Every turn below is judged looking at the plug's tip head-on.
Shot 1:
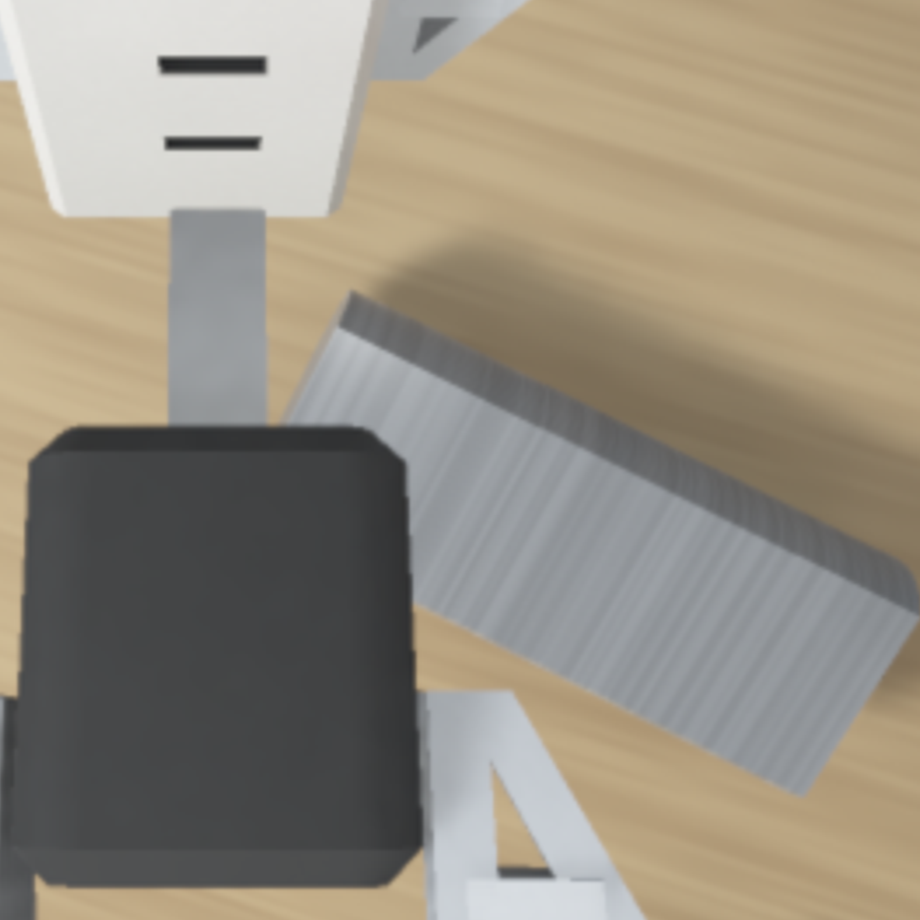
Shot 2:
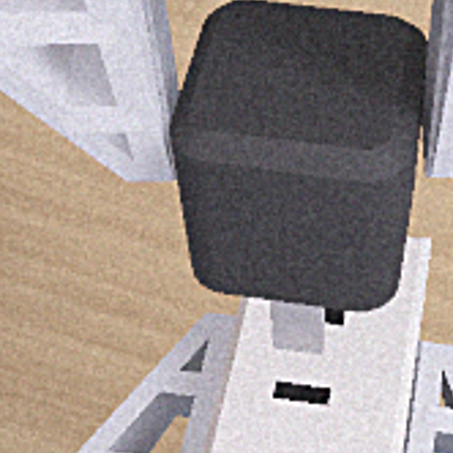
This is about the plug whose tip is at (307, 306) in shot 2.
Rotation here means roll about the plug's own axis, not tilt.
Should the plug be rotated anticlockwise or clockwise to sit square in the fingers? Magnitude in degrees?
Clockwise, 10 deg
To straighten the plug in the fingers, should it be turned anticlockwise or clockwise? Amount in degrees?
Clockwise, 10 deg
